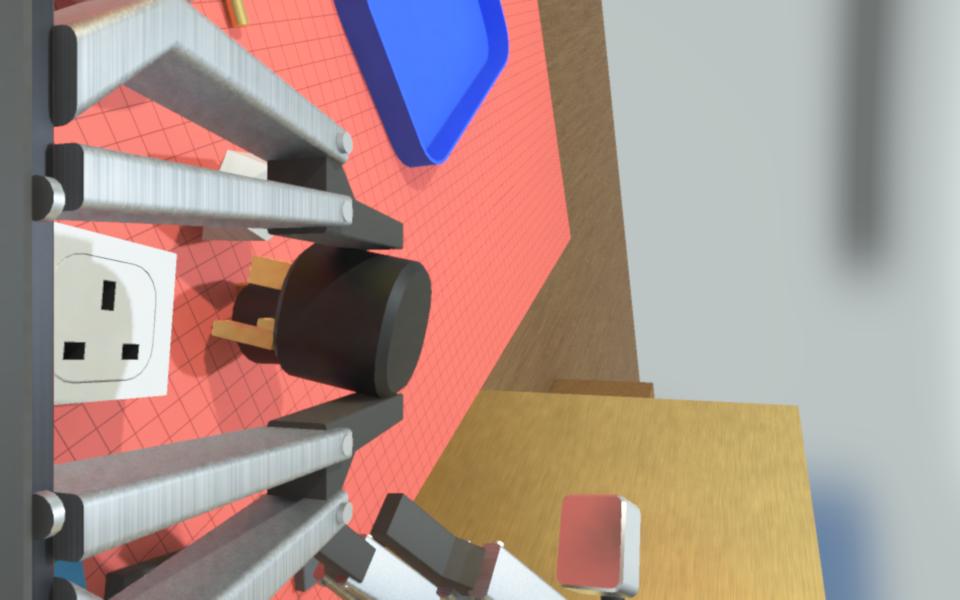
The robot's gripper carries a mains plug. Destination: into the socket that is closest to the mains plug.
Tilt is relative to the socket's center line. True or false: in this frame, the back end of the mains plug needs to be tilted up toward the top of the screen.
True
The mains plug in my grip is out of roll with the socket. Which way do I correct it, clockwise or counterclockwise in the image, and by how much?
Clockwise, by 5°.
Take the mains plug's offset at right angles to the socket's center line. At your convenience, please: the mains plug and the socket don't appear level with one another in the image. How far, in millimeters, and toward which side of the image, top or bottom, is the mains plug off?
Toward the top, 8.4 mm
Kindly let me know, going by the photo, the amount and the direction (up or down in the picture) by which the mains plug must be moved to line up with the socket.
Down, 8.4 mm
